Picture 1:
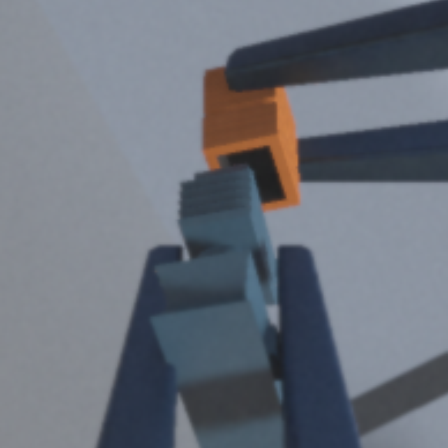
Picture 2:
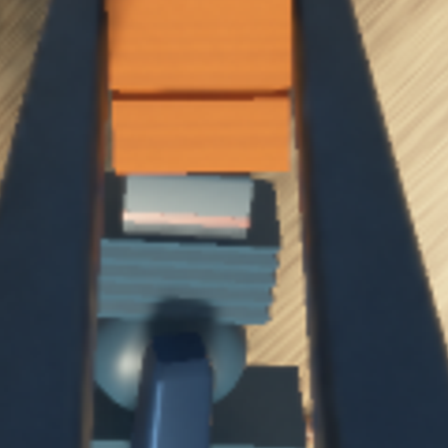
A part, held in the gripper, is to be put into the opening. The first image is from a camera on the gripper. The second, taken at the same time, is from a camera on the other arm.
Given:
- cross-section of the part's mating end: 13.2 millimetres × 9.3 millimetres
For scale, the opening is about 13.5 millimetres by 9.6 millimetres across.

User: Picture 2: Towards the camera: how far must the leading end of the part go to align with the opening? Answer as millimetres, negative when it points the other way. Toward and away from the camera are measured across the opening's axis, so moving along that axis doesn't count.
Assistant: 4
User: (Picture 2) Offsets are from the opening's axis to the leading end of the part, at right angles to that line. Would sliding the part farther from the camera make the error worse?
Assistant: Yes
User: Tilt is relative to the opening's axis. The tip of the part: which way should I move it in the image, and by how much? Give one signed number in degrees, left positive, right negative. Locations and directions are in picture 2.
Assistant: 6°
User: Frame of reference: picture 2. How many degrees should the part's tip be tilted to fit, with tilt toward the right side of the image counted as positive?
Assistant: -6°
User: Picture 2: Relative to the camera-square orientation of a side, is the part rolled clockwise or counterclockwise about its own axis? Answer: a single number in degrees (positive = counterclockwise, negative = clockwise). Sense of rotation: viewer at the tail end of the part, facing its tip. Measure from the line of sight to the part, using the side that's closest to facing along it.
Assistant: -6
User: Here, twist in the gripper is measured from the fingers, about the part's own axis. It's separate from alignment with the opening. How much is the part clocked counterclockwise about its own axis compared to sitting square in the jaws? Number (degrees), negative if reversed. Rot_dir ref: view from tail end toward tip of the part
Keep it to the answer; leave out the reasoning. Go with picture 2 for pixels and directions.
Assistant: 13
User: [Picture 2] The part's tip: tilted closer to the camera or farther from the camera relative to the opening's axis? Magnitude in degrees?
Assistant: farther, 1°
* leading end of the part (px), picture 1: (229, 196)
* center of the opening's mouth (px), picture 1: (252, 178)
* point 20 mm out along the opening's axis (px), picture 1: (253, 260)
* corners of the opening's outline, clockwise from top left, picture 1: (215, 156), (269, 144), (287, 199), (236, 209)
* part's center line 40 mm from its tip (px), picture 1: (228, 361)
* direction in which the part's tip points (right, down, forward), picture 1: [0.02, -0.65, 0.76]
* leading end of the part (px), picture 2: (189, 150)
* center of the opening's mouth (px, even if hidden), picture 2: (201, 132)
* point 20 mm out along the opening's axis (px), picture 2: (203, 279)
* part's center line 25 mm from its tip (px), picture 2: (168, 328)
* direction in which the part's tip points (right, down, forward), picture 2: [0.09, -0.86, -0.51]
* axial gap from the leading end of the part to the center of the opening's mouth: 5 mm
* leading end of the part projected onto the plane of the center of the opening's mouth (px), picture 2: (188, 111)
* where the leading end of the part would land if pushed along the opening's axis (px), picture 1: (229, 176)
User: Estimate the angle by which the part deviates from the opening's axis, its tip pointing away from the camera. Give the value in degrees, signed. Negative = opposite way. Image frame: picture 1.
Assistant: 6
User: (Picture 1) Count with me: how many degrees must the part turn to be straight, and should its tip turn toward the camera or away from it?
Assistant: 6 degrees, toward the camera.
